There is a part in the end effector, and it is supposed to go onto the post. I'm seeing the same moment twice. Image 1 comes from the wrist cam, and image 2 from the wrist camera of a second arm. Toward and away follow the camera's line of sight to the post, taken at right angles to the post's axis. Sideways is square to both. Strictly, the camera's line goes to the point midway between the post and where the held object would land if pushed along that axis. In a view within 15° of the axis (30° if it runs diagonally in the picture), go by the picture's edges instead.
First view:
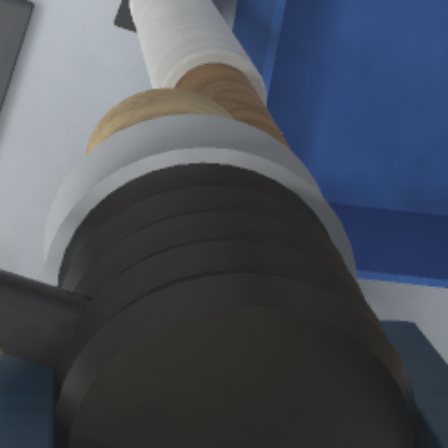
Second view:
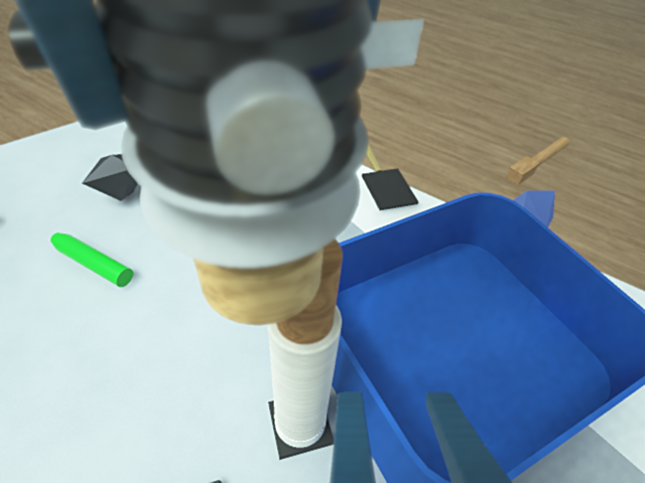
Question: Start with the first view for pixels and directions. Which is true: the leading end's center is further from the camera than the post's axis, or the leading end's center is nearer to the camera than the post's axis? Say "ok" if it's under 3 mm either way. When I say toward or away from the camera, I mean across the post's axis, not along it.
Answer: Nearer

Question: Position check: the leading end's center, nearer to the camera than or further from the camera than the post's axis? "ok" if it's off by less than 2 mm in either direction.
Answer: Nearer

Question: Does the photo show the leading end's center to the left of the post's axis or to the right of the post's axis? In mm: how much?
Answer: Left, 12.5 mm

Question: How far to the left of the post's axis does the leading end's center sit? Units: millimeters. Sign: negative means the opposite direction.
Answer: 12.5
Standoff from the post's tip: 0.3 mm
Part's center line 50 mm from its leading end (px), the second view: (244, 79)
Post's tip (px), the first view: (241, 165)
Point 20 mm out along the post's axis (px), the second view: (310, 194)
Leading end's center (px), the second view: (261, 274)
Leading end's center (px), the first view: (165, 164)
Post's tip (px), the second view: (307, 253)
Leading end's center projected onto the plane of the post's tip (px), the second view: (261, 274)
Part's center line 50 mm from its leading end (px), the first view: (209, 337)
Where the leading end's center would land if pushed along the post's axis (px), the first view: (165, 163)

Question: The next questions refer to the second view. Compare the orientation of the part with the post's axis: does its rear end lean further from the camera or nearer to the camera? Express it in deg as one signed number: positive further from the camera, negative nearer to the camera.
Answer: 0

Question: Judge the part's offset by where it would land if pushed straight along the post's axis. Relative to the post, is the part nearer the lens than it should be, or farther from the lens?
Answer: Nearer

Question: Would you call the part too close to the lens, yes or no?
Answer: Yes
